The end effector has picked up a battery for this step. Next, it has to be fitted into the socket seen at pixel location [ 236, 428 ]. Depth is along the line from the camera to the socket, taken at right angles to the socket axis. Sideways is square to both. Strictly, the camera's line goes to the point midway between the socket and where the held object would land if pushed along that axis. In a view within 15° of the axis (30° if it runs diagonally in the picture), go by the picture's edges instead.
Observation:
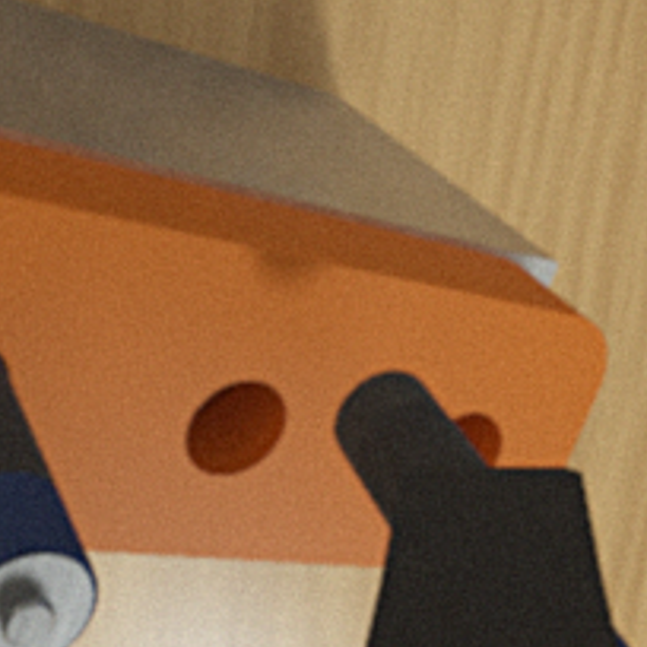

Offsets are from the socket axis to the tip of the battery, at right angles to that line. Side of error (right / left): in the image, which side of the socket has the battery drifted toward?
Right

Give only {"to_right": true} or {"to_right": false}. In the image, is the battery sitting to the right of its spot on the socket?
{"to_right": true}

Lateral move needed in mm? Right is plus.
-12.0 mm

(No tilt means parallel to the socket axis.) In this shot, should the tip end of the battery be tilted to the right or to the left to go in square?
It should be tilted to the left.

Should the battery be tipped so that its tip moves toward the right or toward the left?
Its tip should move toward the left.
